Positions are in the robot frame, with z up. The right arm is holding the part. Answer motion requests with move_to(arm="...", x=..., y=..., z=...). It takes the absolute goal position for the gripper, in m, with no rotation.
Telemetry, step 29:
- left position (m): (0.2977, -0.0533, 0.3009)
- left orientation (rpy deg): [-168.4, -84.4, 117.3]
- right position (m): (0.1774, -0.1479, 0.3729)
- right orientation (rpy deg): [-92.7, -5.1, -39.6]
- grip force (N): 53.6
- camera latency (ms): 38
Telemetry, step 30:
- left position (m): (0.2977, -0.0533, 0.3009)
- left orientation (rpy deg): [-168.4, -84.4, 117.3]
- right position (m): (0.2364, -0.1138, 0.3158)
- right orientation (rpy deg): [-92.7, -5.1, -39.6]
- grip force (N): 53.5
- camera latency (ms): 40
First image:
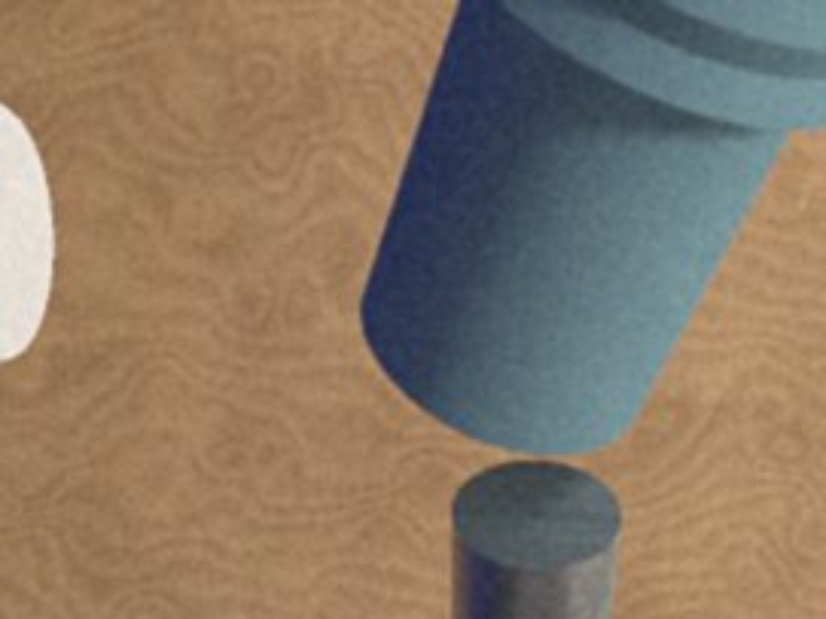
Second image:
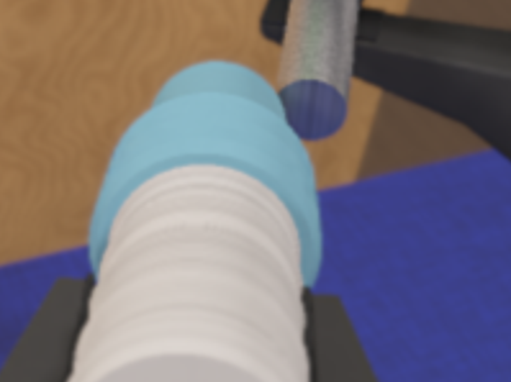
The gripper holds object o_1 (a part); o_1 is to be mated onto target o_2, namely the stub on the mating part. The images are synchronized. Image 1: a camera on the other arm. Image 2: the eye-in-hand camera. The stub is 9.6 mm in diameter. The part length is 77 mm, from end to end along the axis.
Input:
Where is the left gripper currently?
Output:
(0.2977, -0.0533, 0.3009)
